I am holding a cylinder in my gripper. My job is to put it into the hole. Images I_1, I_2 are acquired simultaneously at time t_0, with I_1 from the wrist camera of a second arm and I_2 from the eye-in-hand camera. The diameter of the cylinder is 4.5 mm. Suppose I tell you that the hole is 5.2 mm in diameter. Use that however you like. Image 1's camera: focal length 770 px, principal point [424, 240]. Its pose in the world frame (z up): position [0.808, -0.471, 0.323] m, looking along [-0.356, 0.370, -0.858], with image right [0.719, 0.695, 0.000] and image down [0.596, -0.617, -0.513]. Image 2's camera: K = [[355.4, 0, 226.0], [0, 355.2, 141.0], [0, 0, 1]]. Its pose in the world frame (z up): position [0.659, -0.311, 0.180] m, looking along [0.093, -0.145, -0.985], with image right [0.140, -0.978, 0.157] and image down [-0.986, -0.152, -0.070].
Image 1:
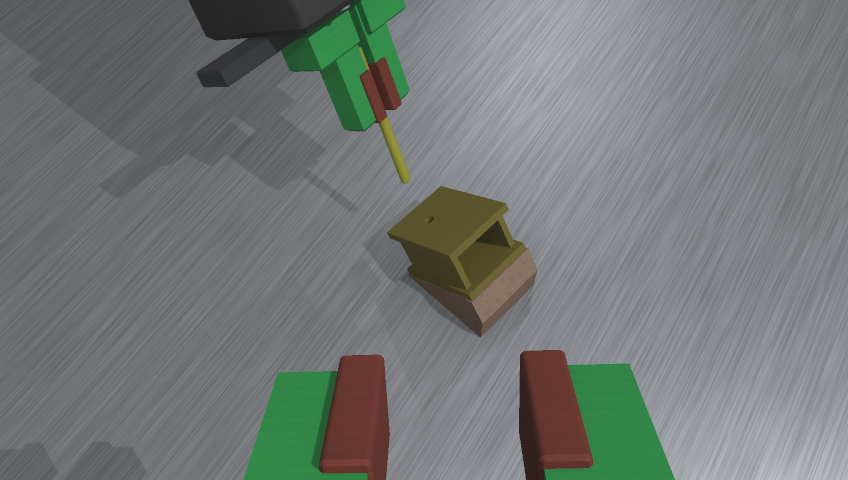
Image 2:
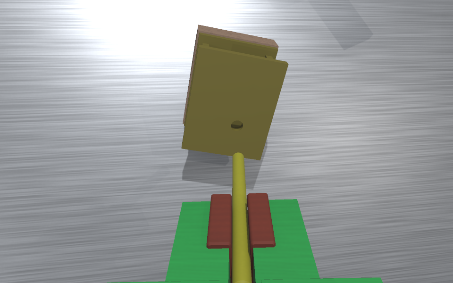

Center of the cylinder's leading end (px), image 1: [406, 181]
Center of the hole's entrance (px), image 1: [428, 220]
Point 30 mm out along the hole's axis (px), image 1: [401, 166]
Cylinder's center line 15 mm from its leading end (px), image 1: [395, 152]
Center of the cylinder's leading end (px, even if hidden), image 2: [238, 157]
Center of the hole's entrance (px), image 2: [236, 125]
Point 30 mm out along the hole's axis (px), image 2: [243, 163]
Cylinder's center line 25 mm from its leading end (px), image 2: [239, 193]
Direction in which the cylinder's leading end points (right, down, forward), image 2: [0.02, -0.43, 0.91]
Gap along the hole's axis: 20.8 mm
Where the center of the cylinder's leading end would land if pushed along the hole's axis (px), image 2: [234, 132]
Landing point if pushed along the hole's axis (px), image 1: [425, 217]
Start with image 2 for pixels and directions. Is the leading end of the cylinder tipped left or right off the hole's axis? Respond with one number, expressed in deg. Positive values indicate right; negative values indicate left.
3
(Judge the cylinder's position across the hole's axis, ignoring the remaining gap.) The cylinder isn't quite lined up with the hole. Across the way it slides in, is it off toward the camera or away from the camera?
away
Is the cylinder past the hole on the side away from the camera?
Yes
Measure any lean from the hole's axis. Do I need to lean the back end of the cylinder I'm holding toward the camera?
No.
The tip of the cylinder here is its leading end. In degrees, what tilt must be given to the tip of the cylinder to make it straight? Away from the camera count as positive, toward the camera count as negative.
-4°
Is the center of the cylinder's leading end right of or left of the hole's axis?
Left
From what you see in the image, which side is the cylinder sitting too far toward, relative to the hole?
The left
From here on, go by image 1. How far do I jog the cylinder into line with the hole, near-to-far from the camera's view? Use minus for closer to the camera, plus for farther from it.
-3.1 mm
